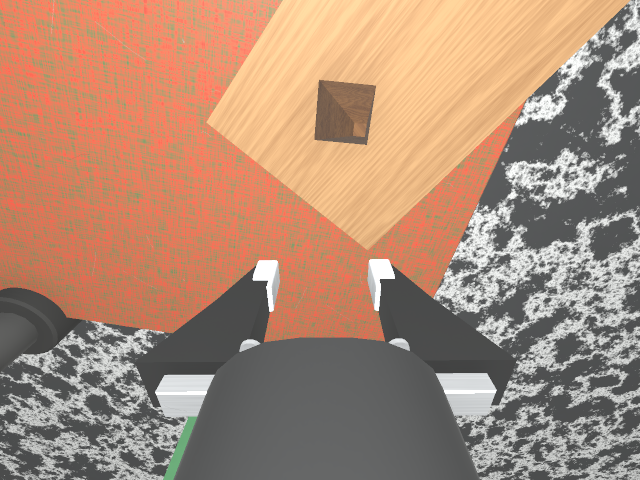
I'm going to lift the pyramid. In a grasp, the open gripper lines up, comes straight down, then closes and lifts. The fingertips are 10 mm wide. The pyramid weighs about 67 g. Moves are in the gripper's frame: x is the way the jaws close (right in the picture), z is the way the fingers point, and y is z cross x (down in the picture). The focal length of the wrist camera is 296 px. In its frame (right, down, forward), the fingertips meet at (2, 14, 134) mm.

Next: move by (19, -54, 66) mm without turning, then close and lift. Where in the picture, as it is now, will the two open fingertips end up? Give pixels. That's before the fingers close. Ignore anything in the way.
(321, 127) and (391, 126)

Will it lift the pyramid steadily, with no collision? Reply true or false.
true
